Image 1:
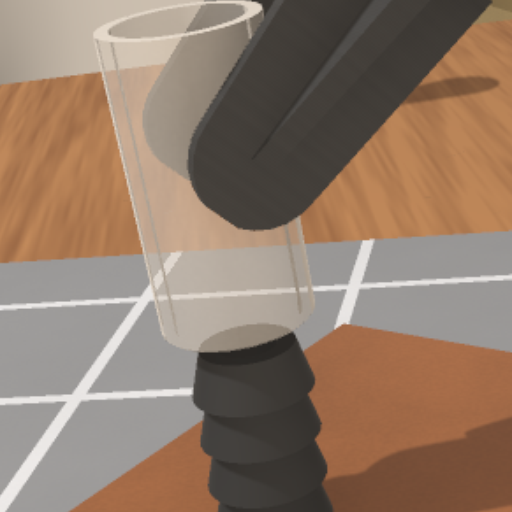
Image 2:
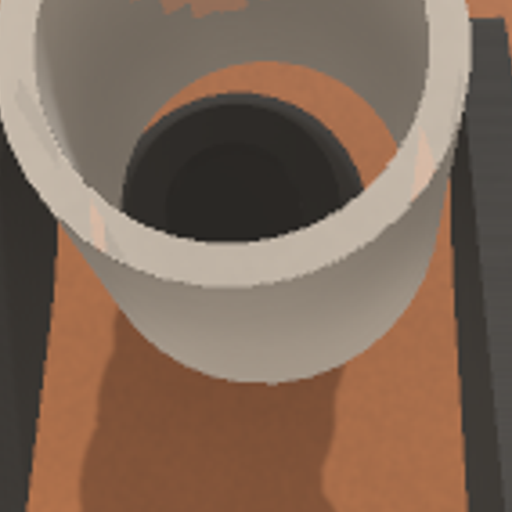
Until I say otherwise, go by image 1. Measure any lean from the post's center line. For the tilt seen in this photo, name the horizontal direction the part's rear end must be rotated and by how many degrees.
Right, 2°
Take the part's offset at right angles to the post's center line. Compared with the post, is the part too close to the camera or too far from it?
Too far
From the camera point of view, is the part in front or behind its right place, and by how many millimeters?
Behind, 2 mm
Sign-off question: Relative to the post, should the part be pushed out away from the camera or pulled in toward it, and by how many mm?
In toward the camera, 2 mm
